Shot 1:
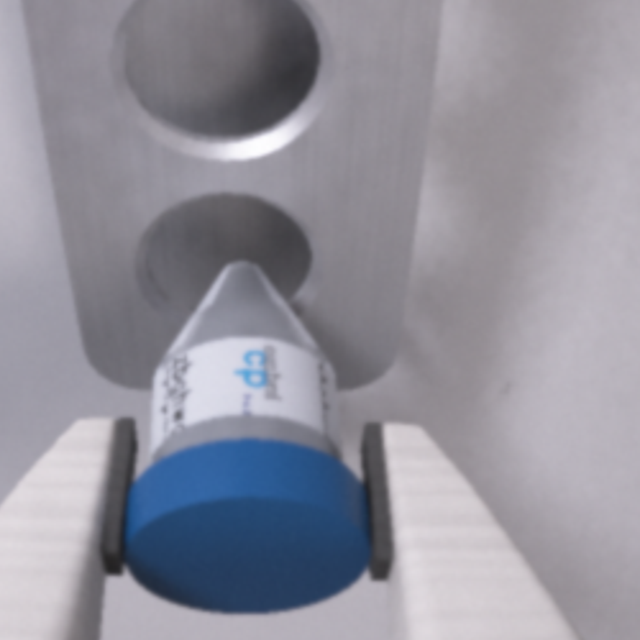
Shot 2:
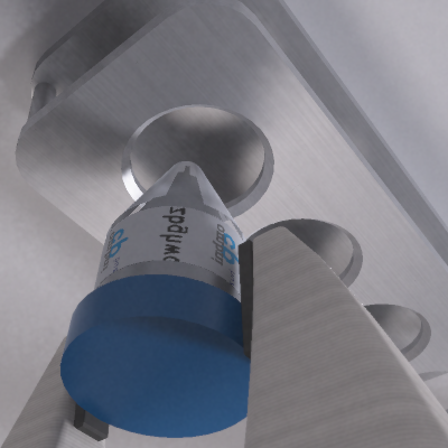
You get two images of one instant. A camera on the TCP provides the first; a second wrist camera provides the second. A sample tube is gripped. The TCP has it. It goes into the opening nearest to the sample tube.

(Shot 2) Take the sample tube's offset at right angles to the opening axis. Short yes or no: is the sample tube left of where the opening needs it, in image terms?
Yes

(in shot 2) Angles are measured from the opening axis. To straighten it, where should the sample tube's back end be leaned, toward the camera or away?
It should be leaned away from the camera.

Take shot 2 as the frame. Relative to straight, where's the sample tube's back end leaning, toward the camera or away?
It's leaning toward the camera.

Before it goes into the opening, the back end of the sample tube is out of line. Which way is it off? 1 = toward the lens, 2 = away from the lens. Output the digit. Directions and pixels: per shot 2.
1

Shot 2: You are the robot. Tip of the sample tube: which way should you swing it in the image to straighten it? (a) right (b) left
b

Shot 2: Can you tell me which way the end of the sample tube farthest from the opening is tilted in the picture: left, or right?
Left

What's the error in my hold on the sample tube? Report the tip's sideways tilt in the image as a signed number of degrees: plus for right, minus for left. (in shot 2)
4°

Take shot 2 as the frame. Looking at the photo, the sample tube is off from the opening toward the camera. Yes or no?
No

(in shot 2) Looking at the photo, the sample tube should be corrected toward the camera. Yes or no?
Yes

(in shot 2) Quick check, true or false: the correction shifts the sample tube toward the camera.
True
